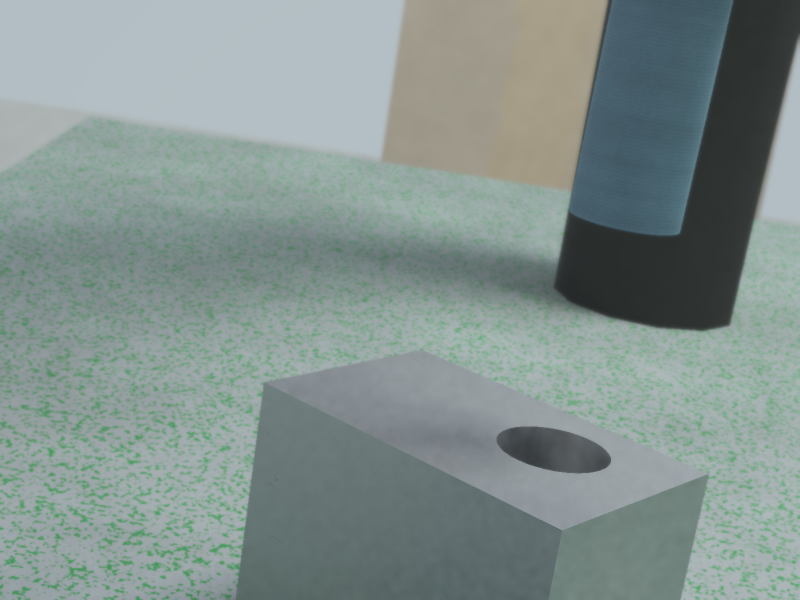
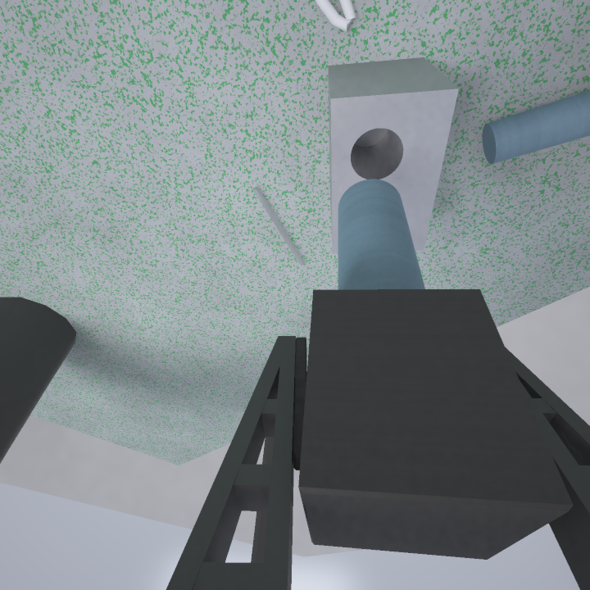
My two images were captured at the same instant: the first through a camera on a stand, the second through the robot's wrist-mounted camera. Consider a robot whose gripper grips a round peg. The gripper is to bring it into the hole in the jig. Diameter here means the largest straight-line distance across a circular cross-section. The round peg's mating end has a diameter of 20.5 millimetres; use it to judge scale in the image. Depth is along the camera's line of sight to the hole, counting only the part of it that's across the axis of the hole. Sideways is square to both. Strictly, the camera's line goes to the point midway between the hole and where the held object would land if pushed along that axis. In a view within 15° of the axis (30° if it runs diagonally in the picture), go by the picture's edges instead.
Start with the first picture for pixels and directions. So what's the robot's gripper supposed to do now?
Shift the round peg 4.6 mm left and 6.0 mm to the near side. Then slide it straight in.
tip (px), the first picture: (624, 220)
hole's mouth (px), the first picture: (553, 449)
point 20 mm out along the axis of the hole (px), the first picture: (573, 348)
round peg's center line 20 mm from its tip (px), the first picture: (647, 112)
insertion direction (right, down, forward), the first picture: [-0.15, 0.95, 0.28]
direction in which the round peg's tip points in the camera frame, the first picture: [-0.17, 0.95, 0.25]
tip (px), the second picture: (369, 208)
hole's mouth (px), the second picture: (376, 155)
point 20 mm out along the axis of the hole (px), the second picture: (383, 176)
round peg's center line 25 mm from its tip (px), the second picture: (375, 255)
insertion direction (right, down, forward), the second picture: [0.05, -0.70, 0.72]
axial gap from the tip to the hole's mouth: 44.0 mm
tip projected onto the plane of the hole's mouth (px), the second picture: (358, 154)
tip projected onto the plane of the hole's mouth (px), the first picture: (579, 443)
